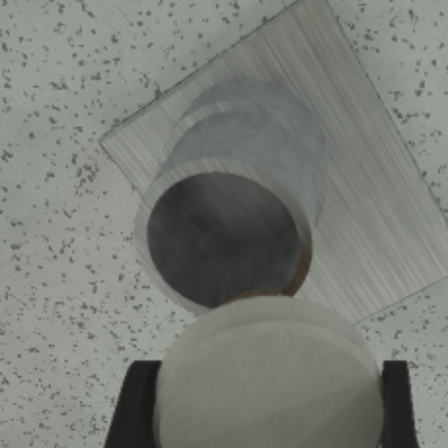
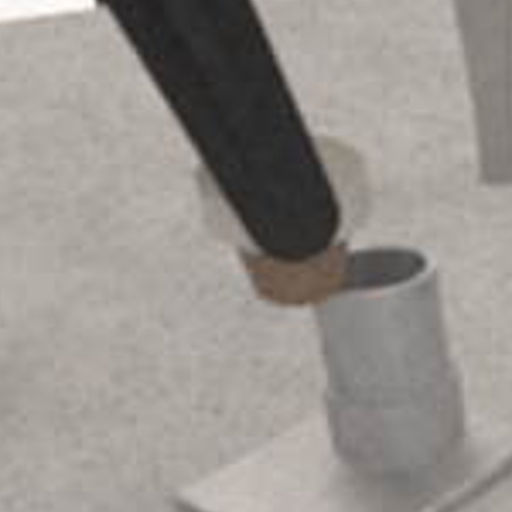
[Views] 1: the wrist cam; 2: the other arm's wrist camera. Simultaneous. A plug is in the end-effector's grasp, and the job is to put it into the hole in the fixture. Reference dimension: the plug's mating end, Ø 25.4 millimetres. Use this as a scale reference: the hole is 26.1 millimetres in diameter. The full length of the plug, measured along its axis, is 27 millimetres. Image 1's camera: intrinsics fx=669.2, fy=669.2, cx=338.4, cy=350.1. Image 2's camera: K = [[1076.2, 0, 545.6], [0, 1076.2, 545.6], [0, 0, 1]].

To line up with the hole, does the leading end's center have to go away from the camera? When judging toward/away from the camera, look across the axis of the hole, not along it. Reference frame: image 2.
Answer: Yes
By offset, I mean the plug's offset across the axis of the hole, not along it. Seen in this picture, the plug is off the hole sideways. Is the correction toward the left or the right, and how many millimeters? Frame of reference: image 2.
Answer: Toward the right, 16.8 mm
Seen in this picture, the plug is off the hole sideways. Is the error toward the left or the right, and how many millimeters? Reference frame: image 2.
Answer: Toward the left, 16.8 mm
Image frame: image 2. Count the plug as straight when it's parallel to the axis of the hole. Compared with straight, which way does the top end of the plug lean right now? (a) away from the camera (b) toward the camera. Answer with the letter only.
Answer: b
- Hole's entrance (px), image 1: (223, 245)
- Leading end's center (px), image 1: (261, 337)
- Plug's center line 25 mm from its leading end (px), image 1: (273, 420)
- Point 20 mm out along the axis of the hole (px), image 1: (204, 306)
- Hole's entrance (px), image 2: (371, 268)
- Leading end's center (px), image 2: (298, 283)
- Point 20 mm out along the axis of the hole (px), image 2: (356, 182)
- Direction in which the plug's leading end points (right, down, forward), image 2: [-0.03, 0.71, 0.71]
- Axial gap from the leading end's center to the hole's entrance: 2.0 mm
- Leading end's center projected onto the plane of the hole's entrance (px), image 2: (300, 291)
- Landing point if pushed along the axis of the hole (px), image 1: (262, 331)
